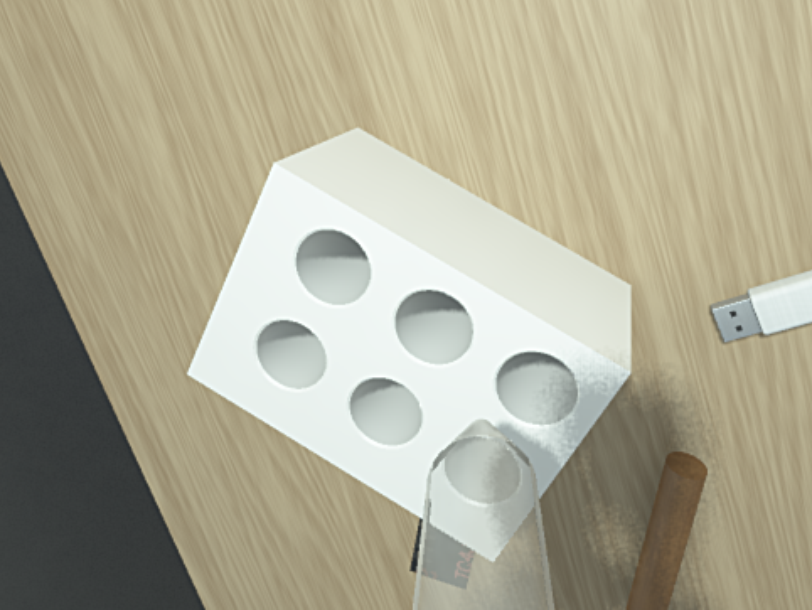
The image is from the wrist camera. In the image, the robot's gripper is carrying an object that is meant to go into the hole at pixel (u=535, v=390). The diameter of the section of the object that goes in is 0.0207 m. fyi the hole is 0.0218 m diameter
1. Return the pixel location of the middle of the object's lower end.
(481,429)
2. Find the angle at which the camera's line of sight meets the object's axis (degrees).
32 deg
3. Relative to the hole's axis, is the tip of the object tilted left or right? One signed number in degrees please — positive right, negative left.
-12
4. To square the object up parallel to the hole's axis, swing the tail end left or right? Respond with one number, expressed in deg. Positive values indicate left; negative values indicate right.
12
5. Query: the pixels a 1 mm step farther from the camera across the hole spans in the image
3.3
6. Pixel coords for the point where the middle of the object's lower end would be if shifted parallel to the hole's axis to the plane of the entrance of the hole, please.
(507,356)
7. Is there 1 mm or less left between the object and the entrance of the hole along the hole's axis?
No
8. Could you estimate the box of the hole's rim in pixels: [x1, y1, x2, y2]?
[495, 353, 577, 426]
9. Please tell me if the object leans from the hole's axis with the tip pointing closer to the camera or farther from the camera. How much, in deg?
Farther, 6 deg
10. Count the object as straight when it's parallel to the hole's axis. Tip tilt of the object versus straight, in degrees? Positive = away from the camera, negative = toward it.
+6°
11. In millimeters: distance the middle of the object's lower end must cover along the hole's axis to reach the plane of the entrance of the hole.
32 mm
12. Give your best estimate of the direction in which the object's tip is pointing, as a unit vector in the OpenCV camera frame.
[0.00, -0.22, 0.97]
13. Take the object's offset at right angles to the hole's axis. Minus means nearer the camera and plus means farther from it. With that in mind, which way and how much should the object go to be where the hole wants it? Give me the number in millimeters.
+7 mm
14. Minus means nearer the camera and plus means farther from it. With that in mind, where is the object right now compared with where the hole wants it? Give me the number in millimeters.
-7 mm
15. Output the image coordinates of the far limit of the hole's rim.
(525,423)
